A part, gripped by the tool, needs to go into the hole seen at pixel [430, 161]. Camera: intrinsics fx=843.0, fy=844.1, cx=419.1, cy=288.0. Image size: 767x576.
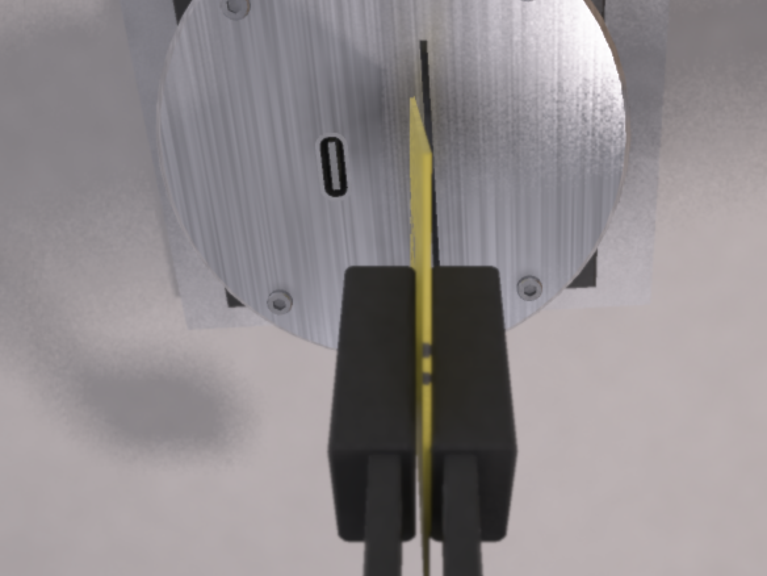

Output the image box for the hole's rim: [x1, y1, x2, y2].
[419, 43, 439, 266]

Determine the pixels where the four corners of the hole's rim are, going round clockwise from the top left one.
(419, 43), (427, 43), (439, 266), (433, 266)

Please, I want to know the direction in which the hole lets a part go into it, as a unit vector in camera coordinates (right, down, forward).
[0.00, -0.43, 0.90]

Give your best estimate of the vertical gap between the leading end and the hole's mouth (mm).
21 mm

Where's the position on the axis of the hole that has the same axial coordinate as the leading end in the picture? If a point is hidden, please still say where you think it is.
(431, 191)

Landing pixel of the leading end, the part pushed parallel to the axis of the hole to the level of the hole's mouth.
(413, 192)

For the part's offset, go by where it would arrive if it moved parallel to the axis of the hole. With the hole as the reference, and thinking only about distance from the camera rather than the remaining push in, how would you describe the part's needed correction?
Closer to the camera

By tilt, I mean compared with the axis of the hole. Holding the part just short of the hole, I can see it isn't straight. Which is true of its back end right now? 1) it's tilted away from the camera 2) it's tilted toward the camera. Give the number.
2

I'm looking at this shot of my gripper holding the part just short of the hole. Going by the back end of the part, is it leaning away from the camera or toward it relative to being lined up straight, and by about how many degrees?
Toward the camera, 9°

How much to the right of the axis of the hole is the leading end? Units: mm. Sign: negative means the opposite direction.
-4

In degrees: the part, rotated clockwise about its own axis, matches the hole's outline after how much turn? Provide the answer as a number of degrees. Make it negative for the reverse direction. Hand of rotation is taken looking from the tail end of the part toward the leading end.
-4

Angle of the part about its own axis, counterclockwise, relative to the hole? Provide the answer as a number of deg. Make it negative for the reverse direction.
-4

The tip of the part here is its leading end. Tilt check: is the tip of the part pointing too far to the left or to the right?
left

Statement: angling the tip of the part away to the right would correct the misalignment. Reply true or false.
true
